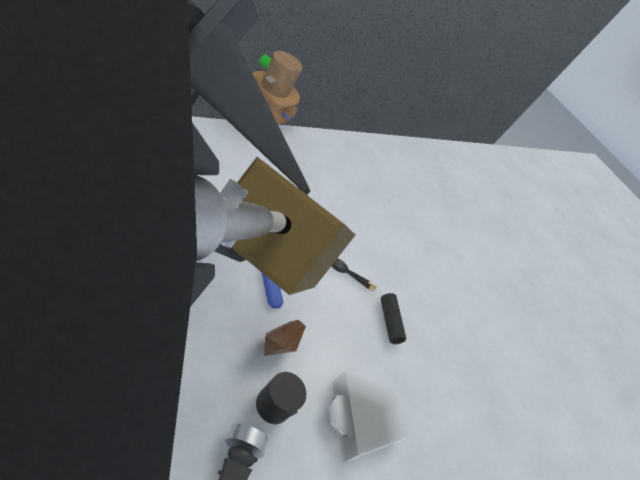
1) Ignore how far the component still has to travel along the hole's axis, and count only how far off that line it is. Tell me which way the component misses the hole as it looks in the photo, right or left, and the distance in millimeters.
Right, 0.8 millimeters
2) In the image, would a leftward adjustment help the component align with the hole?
Yes
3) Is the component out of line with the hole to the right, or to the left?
right
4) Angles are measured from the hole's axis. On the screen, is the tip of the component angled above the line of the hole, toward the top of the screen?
Yes
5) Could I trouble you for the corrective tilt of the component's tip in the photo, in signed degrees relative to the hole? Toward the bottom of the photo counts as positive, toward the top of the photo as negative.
+5°
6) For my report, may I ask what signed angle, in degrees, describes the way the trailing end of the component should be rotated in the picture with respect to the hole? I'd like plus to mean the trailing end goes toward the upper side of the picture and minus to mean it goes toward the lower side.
+5°
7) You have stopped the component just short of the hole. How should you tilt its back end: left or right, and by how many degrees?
Right, 4°
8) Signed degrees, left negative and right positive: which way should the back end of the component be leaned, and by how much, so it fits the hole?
+4°
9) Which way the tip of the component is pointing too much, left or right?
It points too much to the right.
